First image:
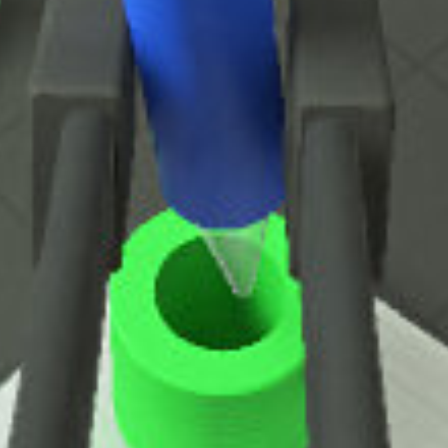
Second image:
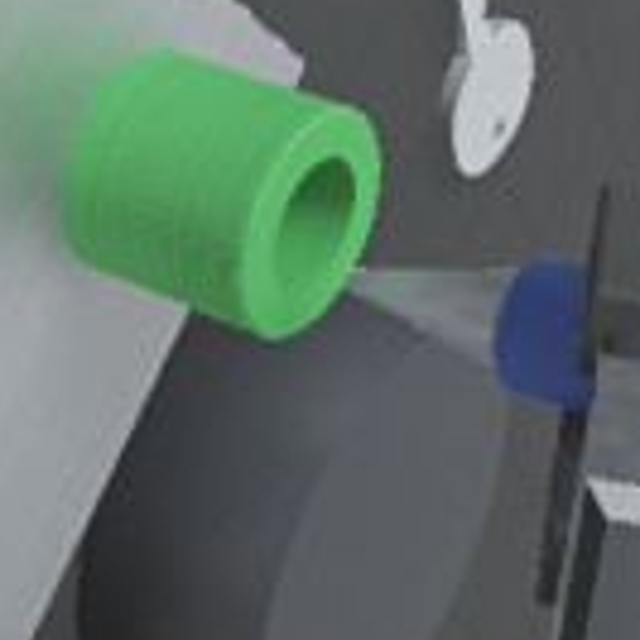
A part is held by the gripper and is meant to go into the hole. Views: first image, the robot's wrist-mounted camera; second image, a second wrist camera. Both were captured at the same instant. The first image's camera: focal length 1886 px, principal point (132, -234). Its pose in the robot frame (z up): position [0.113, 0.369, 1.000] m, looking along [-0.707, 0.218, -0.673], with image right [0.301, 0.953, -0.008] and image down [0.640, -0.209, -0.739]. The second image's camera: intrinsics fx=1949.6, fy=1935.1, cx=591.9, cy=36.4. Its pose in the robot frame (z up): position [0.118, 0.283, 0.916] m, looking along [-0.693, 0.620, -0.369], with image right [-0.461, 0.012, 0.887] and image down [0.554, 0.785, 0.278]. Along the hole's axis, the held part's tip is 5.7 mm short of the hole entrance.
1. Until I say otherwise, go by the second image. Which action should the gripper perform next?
Tilt the part's back end 6° down in the image and 3° farther from the camera, pivoting on its tip. Shift the part 4 mm up in the image and 2 mm farther from the camera. Then guide it straight in.
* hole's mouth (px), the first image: (220, 291)
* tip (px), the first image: (244, 289)
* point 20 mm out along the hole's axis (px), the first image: (225, 173)
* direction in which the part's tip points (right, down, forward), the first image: [0.13, 0.74, 0.66]
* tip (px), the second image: (345, 278)
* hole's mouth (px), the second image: (315, 224)
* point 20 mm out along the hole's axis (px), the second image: (504, 295)
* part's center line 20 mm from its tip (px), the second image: (543, 327)
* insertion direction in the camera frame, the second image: [-0.89, -0.28, 0.37]
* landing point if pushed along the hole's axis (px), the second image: (292, 258)
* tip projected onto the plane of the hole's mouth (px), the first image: (242, 320)
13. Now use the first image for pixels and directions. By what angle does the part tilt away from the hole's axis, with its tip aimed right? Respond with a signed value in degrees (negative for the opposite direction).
+7
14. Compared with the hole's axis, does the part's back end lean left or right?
left
